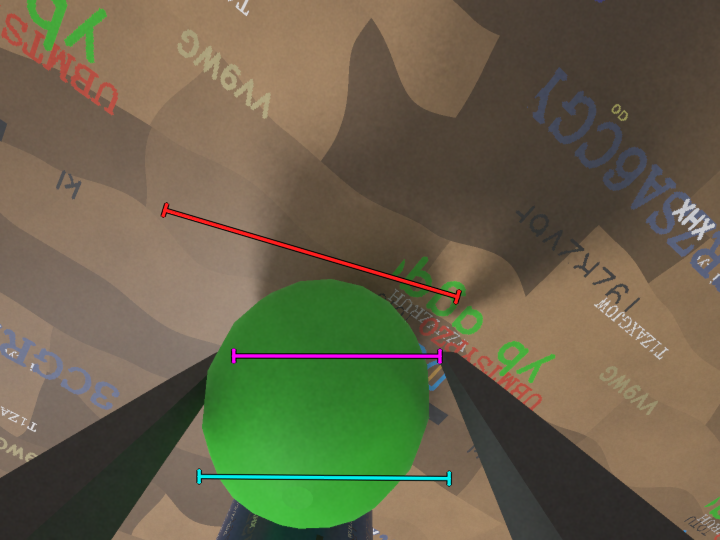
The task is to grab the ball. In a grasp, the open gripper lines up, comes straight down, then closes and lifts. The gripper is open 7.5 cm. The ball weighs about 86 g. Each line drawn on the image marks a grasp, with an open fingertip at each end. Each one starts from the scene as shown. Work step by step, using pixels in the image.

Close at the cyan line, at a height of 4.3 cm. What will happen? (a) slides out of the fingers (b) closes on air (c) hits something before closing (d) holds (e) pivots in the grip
Open fingertips: (199, 476) and (449, 478)
Way in: clear.
The fingers overlap it by 1.3 cm from their tips.
They meet a corner or a slope.
That's too steep for friction to hold.
Answer: a

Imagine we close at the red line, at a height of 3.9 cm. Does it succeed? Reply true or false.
Open fingertips: (164, 210) and (457, 296)
Way in: clear.
Between the pads: nothing. They close 0.7 cm to the side of it.
Answer: false
